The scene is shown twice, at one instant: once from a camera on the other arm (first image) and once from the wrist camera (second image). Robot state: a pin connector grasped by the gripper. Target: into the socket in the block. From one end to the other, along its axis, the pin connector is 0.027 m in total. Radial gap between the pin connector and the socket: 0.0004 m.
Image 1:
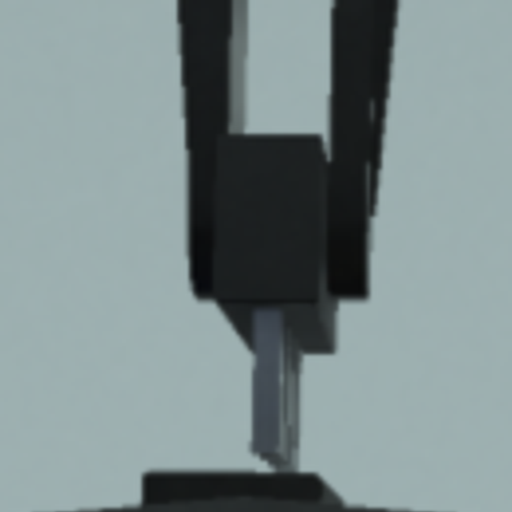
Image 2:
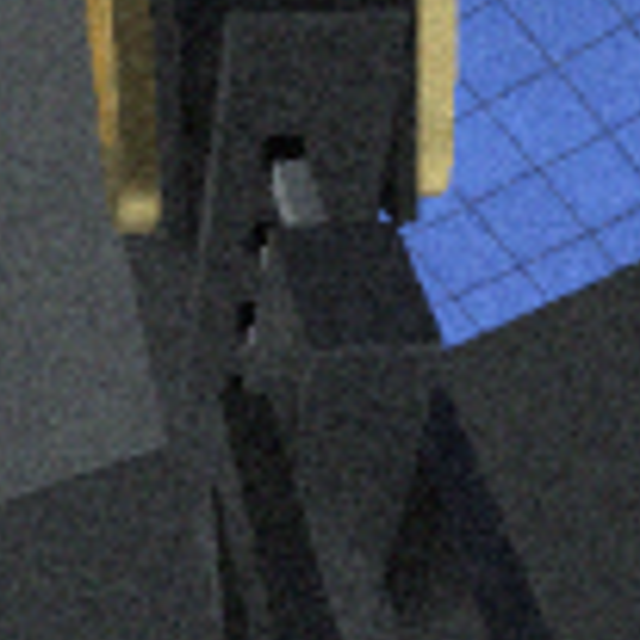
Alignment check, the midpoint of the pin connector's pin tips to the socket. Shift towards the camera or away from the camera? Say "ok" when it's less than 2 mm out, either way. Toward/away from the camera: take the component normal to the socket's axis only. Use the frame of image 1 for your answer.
ok

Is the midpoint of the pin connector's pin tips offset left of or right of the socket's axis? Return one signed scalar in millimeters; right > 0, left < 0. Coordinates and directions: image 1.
0
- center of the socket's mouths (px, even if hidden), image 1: (274, 486)
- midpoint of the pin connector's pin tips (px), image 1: (277, 463)
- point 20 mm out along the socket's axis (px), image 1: (279, 273)
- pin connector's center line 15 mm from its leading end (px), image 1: (281, 304)
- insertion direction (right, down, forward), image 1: [-0.02, 1.00, -0.01]
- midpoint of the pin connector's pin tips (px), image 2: (269, 298)
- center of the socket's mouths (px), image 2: (266, 280)
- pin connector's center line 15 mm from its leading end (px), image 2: (305, 421)
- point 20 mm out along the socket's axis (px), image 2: (316, 443)
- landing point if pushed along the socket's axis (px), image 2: (264, 282)
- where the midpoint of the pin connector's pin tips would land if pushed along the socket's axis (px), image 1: (276, 486)
